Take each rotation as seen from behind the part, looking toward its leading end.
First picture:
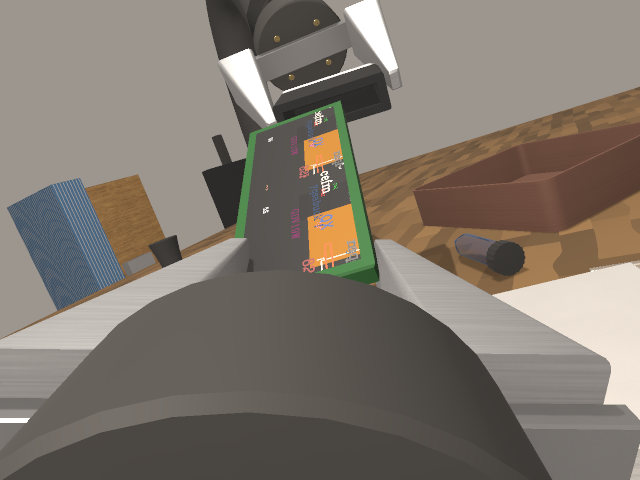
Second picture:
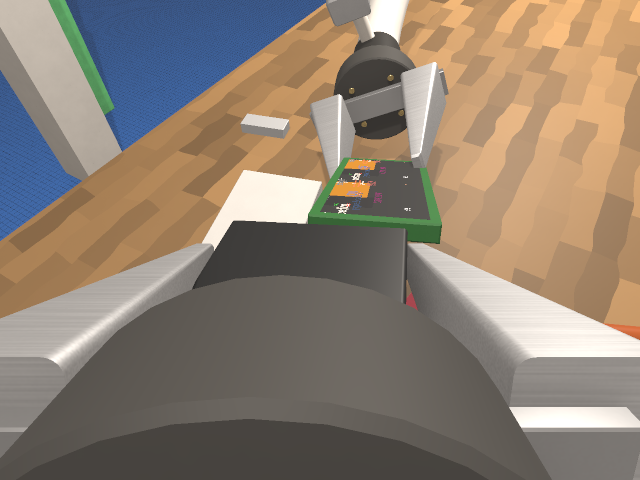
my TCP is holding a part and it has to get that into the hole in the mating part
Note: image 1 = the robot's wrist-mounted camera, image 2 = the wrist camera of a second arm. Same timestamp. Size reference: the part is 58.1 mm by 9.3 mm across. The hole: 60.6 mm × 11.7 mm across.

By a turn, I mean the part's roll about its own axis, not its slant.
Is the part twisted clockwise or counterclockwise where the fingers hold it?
counterclockwise
